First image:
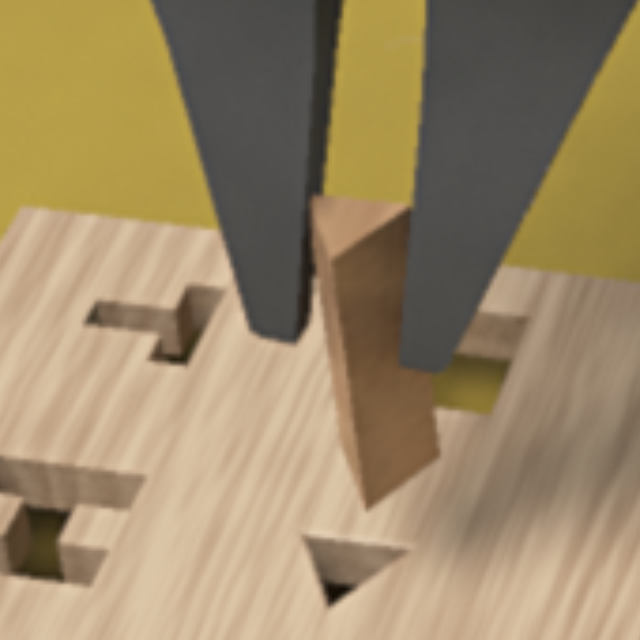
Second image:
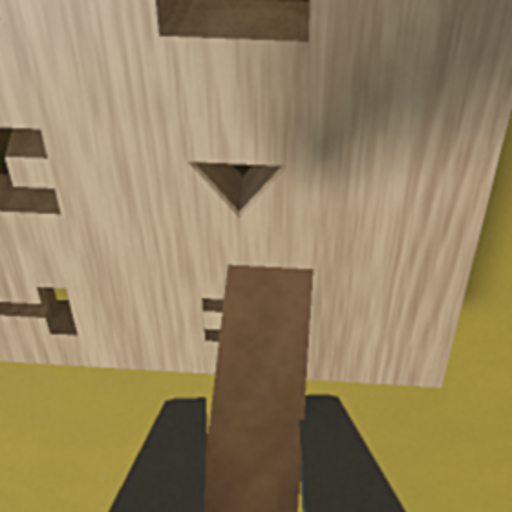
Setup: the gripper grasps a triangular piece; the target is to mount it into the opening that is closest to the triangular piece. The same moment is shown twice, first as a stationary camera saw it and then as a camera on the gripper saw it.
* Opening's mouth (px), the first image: (348,561)
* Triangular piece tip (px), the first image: (382,471)
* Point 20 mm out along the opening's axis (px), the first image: (333,429)
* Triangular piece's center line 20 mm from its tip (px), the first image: (364,335)
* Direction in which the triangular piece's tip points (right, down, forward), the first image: [0.00, 0.77, 0.64]
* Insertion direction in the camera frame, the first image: [-0.01, 0.78, 0.63]
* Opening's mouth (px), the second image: (238,182)
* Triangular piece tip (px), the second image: (270,280)
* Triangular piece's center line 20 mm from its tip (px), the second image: (258,413)
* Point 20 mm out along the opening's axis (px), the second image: (225,297)
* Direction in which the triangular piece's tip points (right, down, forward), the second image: [0.10, -0.82, 0.57]
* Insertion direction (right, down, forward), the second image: [0.08, -0.80, 0.59]
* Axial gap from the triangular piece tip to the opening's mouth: 15.9 mm
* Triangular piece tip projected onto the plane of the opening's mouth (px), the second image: (277,190)
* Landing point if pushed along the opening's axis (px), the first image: (393,575)
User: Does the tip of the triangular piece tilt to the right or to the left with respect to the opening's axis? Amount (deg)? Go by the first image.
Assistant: 1° right
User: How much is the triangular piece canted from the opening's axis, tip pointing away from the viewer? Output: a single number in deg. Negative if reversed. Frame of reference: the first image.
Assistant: 1
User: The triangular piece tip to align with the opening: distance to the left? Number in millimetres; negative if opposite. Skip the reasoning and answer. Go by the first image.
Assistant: 4.8
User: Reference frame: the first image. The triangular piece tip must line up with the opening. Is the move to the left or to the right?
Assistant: Left
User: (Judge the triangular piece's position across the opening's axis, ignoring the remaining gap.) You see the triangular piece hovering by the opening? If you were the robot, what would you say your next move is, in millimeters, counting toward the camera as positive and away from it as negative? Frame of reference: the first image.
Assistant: -3.3 mm
